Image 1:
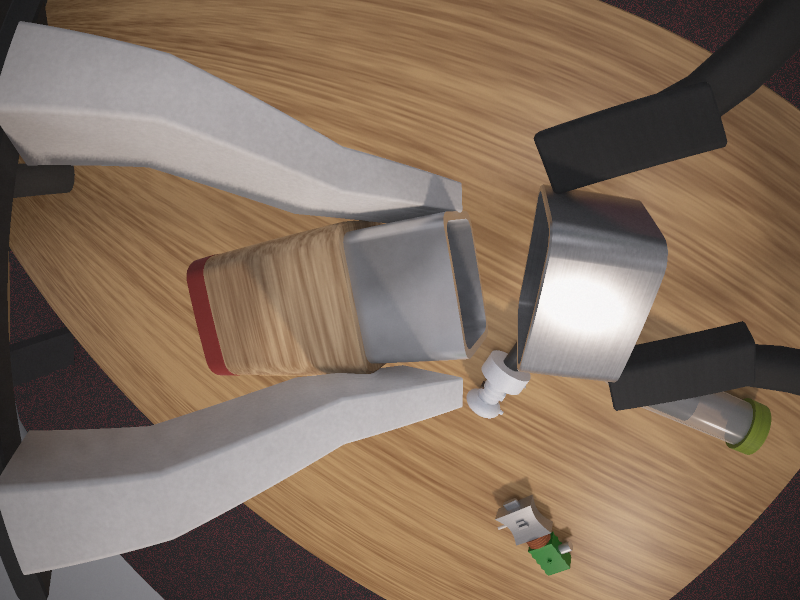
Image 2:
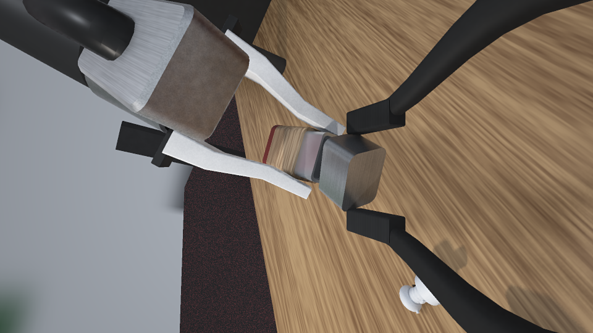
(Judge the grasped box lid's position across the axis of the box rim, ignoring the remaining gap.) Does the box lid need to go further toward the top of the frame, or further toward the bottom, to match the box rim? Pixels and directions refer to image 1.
Further toward the top
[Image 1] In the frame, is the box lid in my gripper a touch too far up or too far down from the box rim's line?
down
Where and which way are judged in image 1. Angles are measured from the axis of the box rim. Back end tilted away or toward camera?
away
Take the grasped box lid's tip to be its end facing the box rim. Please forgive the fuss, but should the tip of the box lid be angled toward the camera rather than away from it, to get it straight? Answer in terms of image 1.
No
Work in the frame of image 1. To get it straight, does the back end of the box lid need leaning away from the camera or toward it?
Toward the camera
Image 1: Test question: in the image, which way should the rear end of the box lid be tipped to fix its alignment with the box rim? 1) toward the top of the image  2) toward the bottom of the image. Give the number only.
1
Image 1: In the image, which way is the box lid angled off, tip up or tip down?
Tip up
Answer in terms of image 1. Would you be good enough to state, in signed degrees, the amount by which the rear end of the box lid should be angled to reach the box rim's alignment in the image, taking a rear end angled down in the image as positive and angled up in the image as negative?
-14°
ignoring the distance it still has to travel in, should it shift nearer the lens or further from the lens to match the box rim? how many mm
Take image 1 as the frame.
further from the lens, 3.8 mm
